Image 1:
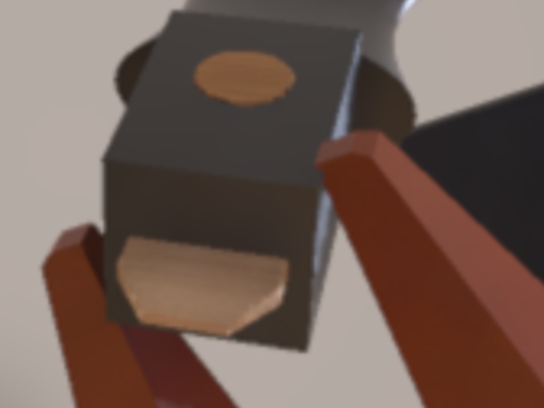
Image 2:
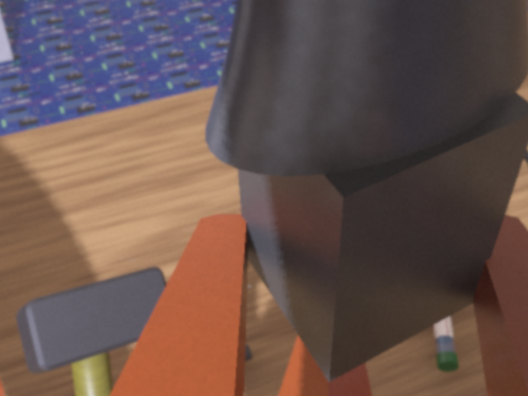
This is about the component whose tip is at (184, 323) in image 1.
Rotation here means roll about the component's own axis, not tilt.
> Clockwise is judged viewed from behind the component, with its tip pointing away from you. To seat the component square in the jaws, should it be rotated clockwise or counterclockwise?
clockwise
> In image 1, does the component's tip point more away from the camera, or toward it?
toward
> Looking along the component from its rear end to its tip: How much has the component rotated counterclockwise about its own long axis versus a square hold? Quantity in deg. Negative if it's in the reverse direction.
+29.9
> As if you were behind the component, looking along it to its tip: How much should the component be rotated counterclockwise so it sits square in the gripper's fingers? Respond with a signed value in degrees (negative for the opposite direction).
-29.9
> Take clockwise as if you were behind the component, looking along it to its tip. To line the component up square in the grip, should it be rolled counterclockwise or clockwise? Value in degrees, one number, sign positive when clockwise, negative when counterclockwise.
+29.9
